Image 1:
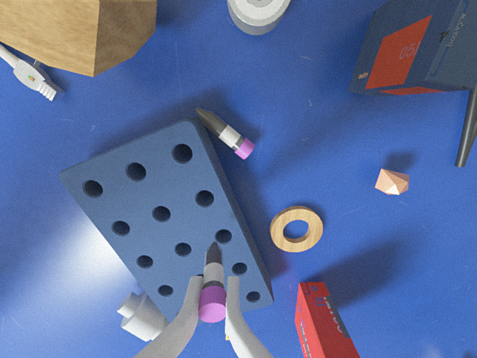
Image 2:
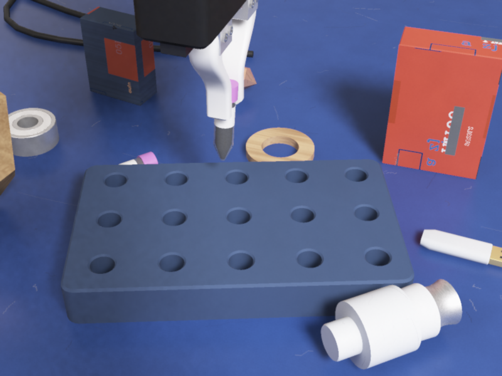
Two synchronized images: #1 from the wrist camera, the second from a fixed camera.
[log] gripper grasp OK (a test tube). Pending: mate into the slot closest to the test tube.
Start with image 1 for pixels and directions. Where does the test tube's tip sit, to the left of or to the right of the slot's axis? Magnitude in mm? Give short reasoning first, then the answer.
Tip at [214, 242], slot at [224, 236]
Gap along the axis ≈ 15.4 mm
Pushed straight in, it lands at [216, 229]
Its miss has a component of 8.1 px to the left
Scale that way ≈ 1.24 px/mm
Offset = 8.1 / 1.24 = 6.5 mm
Answer: Left, 6.5 mm

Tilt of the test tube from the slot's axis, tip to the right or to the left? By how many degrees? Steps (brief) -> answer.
Tip at [214, 242]
50 mm back along its center line: [212, 313]
If it were straight, that would be at [202, 311]
The difference has a component of 10.4 px to the right
At about 2.07 px/mm, that's 10.4 / 2.07 = 5.0 mm
Its rear end leans asin(5.0 / 50) = 6° that way, so its tip points to the left
Answer: Left, 6°

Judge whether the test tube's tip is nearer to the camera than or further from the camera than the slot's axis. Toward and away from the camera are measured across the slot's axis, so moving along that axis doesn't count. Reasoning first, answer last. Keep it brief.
Image 1: tip at [214, 242], slot at [224, 236]
Image 2: tip at [222, 159], slot at [236, 176]
Let g be the gap along the axis, d the offset away from image 1's camera, and s the offset to the right in image 1
s ≈ -6.6 mm
In image 1 it looks 4.6 mm out along the axis: 0.61 g + 0.79 d + 0.03 s = 4.6
In image 2 it looks 10.4 mm out along the axis: 0.8 g - 0.28 d + 0.53 s = 10.4
Solving: g = 15.3 mm, d = -5.8 mm
Answer: Nearer
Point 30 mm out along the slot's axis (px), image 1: [220, 265]
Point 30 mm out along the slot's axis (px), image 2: [236, 136]
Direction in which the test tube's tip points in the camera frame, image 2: [-0.06, 0.84, 0.54]
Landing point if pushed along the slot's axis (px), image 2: [223, 179]
